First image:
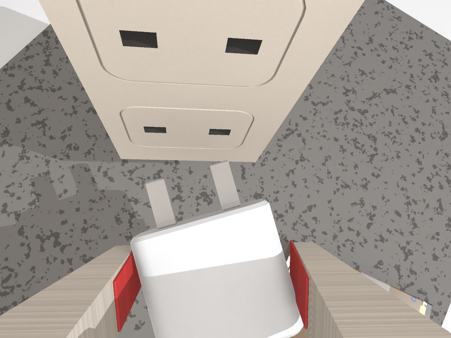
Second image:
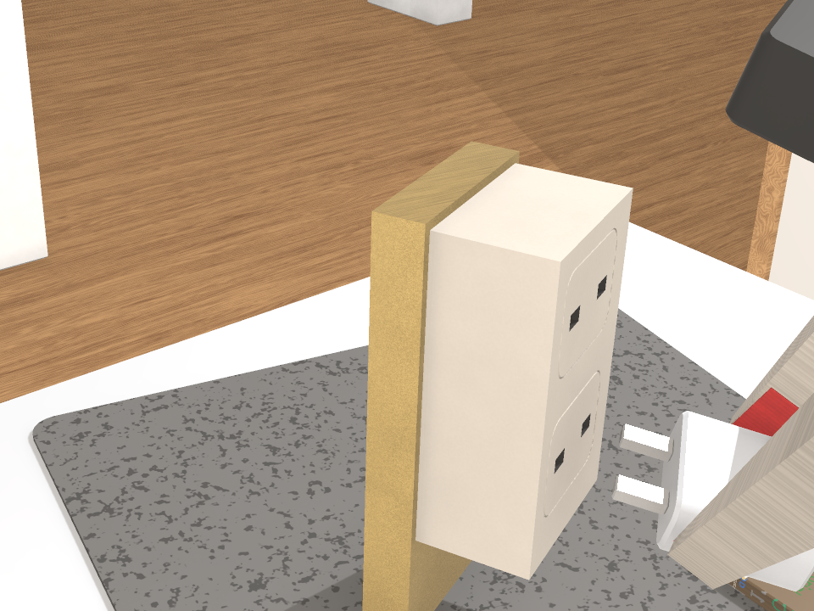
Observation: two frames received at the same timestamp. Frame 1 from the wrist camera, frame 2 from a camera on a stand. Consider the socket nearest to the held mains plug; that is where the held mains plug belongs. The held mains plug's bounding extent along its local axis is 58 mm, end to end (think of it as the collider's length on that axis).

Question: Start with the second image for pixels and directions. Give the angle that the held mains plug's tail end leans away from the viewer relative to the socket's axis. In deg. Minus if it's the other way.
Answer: 21
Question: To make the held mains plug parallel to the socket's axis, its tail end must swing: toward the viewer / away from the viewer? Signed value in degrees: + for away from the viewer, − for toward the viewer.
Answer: -21
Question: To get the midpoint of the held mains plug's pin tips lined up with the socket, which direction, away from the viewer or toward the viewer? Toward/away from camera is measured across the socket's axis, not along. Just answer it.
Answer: toward
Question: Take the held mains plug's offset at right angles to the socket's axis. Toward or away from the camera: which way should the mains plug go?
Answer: Toward the camera
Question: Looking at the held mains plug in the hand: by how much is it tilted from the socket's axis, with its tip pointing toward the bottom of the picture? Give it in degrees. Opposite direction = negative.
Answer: -1
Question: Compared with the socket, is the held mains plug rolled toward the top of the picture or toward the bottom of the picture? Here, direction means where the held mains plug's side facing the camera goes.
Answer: down
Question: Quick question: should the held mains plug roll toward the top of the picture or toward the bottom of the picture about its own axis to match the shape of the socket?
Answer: up
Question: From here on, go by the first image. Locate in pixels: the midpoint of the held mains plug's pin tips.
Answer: (187, 171)
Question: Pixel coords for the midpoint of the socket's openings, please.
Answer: (187, 131)
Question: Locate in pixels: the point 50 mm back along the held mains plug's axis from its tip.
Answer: (227, 317)
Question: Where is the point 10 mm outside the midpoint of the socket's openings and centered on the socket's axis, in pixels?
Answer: (187, 158)
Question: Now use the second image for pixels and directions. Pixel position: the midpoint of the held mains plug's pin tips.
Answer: (617, 460)
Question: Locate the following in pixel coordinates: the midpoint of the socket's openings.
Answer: (572, 442)
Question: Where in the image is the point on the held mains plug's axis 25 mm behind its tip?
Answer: (699, 485)
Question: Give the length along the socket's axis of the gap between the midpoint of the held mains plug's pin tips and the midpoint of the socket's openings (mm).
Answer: 14 mm
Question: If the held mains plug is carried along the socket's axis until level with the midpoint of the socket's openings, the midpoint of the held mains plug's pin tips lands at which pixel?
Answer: (572, 446)
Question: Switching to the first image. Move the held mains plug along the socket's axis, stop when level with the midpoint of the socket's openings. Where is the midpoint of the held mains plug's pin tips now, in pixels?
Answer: (187, 132)
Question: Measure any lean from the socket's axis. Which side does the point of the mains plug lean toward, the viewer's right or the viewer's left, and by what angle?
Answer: The viewer's left, 16°
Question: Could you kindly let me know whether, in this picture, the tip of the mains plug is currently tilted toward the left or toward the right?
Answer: The tip is tilted toward the left.
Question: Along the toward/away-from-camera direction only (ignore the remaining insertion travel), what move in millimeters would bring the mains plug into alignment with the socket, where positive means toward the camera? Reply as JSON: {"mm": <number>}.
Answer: {"mm": 1}
